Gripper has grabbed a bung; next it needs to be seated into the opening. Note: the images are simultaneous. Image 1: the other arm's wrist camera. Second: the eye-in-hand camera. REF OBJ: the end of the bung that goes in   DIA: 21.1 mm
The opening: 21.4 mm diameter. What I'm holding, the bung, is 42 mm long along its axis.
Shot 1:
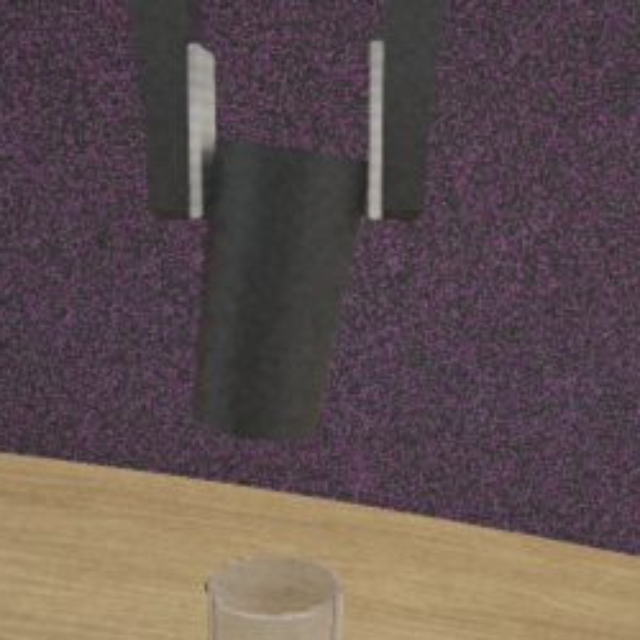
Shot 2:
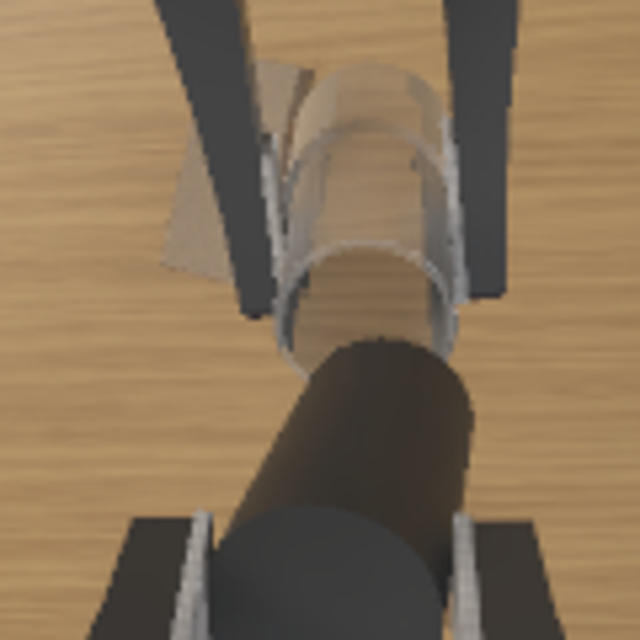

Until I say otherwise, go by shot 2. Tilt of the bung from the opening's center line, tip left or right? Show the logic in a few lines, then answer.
Tip at (387, 417)
30 mm back along its center line: (342, 550)
If it were straight, that would be at (385, 564)
The difference has a component of 43.4 px left
At about 10.37 px/mm, that's 43.4 / 10.37 = 4.2 mm
Its tail end leans asin(4.2 / 30) = 8° that way, so its tip points right
=> right
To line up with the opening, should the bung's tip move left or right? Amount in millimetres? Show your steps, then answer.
Tip at (387, 417), opening at (365, 324)
Gap along the axis ≈ 29.9 mm
Pushed straight in, it lands at (389, 307)
Its miss has a component of 23.0 px right
Scale that way ≈ 7.76 px/mm
Offset = 23.0 / 7.76 = 3.0 mm
=> left, 3.0 mm
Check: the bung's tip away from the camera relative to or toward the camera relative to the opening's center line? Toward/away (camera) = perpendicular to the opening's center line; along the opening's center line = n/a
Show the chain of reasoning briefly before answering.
Shot 2: tip at (387, 417), opening at (365, 324)
Shot 1: tip at (254, 417), opening at (274, 583)
Let g be the gap along the axis, d the offset away from shot 2's camera, and s the offset to the right in shot 2
s ≈ 3.0 mm
In shot 2 it looks 10.3 mm out along the axis: 0.42 g + 0.91 d - 0.01 s = 10.3
In shot 1 it looks 25.6 mm out along the axis: 0.89 g + 0.46 d + 0.06 s = 25.6
Solving: g = 29.8 mm, d = -2.4 mm
=> toward
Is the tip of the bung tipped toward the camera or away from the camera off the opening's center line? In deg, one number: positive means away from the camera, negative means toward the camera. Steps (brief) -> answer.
Tip at (387, 417)
30 mm back along its center line: (342, 550)
If it were straight, that would be at (385, 564)
The difference has a component of 10.5 px toward the camera
At about 8.67 px/mm, that's 10.5 / 8.67 = 1.2 mm
Its tail end leans asin(1.2 / 30) = 2° that way, so its tip points away from the camera
=> +2
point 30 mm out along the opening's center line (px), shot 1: (275, 413)
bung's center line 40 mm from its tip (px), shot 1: (292, 158)
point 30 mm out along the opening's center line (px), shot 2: (360, 437)
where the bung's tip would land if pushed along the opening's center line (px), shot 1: (255, 588)
